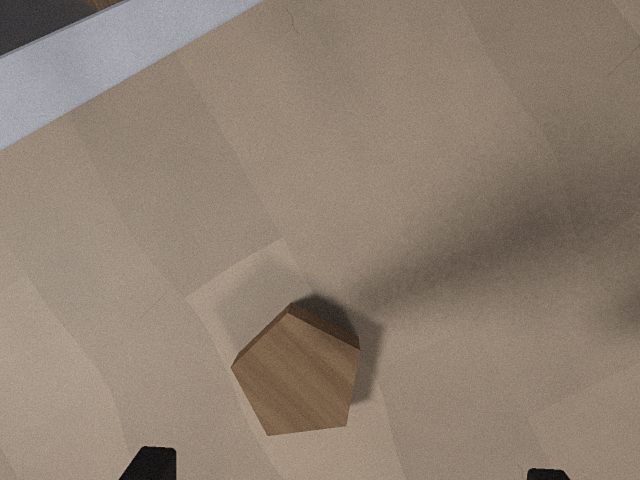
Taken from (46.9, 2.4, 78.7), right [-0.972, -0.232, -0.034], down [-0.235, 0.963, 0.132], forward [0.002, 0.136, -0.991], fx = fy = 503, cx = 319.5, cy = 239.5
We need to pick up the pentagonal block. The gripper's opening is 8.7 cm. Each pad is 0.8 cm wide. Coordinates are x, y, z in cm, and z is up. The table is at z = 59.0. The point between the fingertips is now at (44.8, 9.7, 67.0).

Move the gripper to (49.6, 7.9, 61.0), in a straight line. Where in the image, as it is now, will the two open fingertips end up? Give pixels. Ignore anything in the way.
(111, 296) and (349, 307)

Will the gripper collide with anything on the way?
No.
